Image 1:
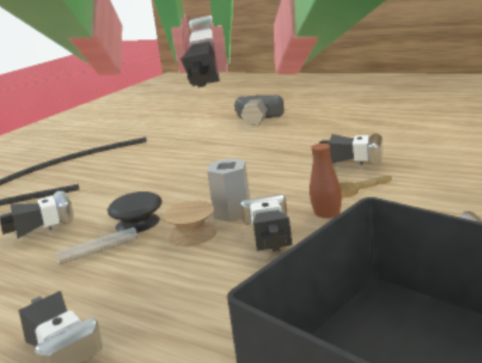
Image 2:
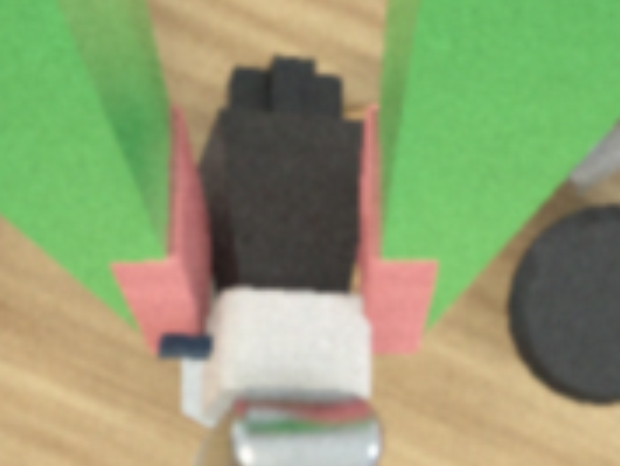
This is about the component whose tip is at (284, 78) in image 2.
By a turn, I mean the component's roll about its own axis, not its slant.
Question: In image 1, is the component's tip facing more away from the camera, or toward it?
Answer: toward
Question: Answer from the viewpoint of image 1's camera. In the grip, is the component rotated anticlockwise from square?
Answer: yes
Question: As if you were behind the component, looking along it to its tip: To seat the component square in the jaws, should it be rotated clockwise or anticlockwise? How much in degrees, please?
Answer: anticlockwise, 12°
